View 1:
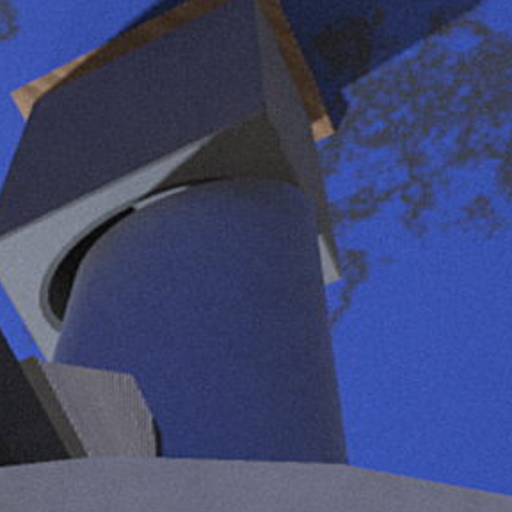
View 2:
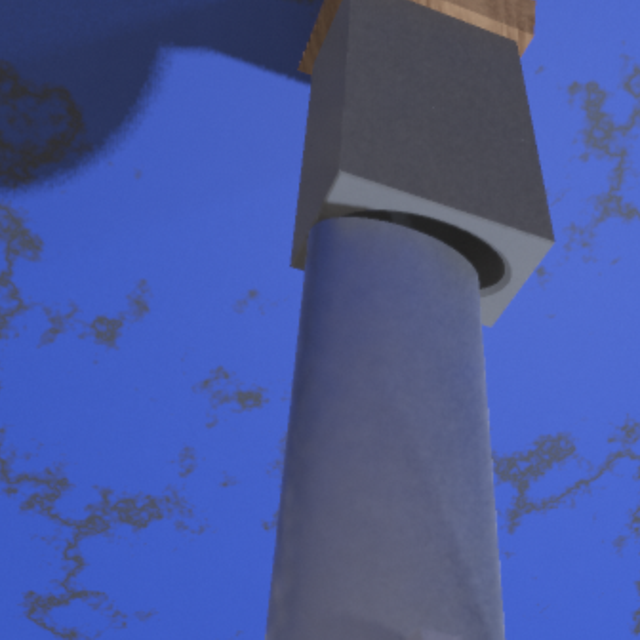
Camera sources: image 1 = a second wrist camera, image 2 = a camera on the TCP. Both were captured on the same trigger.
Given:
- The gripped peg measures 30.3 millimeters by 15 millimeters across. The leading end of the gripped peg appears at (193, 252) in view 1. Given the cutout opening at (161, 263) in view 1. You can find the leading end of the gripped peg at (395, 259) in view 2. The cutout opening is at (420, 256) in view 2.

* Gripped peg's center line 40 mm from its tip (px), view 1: (179, 396)
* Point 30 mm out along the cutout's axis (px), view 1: (153, 374)
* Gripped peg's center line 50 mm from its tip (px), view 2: (391, 552)
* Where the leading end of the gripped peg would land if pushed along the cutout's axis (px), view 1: (193, 245)
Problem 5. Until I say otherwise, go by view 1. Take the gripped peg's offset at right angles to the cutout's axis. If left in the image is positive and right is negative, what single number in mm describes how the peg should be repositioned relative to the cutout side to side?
+4 mm
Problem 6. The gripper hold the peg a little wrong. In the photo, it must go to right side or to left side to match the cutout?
Left side
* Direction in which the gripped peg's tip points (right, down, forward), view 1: [0.05, -0.53, 0.84]
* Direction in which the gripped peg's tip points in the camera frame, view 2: [0.02, -0.67, 0.74]
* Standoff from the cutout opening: 2 mm
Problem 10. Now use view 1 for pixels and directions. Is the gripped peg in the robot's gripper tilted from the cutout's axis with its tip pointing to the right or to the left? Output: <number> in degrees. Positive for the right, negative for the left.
1.4
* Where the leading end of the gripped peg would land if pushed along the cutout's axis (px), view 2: (395, 250)
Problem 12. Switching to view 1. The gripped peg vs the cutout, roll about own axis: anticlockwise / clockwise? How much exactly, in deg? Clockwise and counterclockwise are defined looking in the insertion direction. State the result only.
Clockwise, 3.4 degrees
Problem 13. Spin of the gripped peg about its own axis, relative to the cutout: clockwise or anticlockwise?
Clockwise
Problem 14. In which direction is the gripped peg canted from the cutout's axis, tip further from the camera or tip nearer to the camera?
Further
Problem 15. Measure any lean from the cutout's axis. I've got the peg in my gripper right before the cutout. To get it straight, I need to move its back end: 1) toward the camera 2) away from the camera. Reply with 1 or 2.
2
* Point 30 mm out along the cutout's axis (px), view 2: (425, 404)
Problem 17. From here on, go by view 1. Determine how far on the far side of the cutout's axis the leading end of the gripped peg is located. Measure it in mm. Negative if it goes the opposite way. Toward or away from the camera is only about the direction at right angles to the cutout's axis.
-3
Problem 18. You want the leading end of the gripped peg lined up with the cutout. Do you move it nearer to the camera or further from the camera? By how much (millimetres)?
Further, 3 mm
